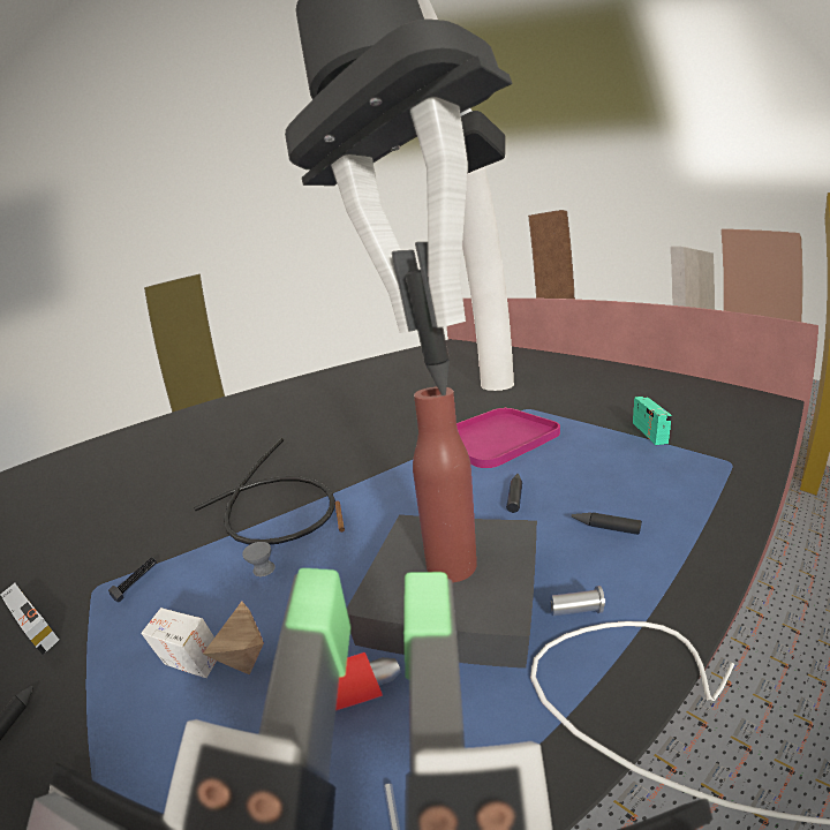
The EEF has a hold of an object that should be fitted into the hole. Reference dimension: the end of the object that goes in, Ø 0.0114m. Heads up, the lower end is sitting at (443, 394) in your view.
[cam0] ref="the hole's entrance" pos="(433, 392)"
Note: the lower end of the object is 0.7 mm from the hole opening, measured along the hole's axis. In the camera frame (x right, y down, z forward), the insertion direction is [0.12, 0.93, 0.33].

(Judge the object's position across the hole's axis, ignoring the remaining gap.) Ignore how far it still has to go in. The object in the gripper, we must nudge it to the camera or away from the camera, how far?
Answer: Away from the camera, 8.3 mm.

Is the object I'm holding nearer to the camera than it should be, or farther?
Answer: It's nearer than it should be.

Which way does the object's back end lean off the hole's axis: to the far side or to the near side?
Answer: near side

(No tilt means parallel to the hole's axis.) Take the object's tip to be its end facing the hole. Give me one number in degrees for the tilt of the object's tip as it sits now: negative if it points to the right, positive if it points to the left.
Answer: -5°

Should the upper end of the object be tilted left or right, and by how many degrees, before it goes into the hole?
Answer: Right, 5 degrees

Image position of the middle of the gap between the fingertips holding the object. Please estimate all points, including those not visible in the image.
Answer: (431, 327)

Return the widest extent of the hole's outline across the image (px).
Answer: 26 px

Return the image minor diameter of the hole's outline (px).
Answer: 7 px

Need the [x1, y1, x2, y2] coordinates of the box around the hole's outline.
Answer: [420, 388, 446, 396]

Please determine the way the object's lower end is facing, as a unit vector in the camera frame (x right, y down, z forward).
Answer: [0.21, 0.90, 0.38]

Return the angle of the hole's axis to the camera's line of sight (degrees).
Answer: 73°

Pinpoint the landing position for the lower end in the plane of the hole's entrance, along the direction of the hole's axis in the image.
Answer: (443, 396)

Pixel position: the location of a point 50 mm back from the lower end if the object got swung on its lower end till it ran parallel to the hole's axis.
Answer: (432, 289)

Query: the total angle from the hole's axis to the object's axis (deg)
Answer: 6°

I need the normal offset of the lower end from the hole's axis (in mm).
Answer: 9.6 mm
